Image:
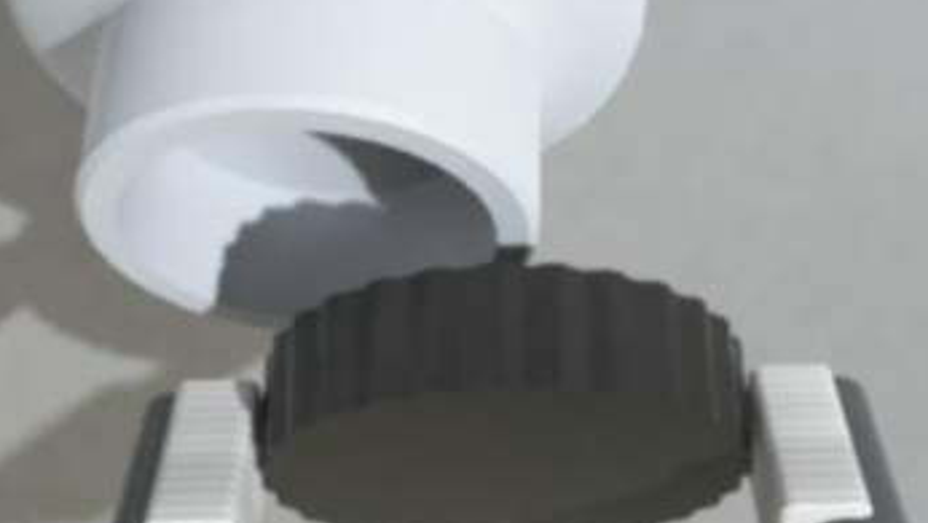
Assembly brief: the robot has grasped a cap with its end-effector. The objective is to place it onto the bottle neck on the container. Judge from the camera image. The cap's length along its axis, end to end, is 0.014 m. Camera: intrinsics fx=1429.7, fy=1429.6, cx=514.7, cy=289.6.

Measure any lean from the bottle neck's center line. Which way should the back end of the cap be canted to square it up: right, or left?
It should be canted left.

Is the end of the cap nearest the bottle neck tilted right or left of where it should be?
left

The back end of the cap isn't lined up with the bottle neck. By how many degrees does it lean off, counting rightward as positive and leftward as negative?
+1.9°

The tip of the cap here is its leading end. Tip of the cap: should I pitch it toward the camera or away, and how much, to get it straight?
Away, 1.6°

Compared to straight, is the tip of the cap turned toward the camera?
Yes

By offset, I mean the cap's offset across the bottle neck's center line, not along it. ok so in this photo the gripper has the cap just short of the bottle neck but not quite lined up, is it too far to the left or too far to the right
too far to the right

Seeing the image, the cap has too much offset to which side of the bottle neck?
The right

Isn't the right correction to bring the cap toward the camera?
Yes

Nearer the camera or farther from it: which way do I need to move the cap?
Nearer the camera.
